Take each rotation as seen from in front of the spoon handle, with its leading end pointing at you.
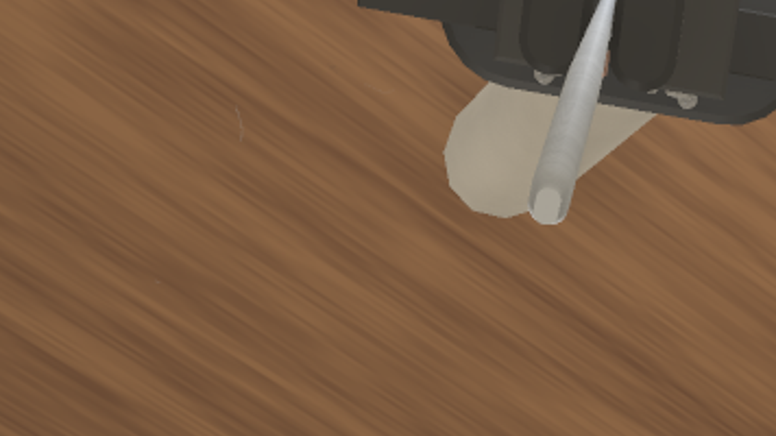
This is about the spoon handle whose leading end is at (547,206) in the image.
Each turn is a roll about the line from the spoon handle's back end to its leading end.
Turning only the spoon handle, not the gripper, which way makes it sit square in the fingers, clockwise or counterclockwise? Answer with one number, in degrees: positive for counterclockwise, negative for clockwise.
+5
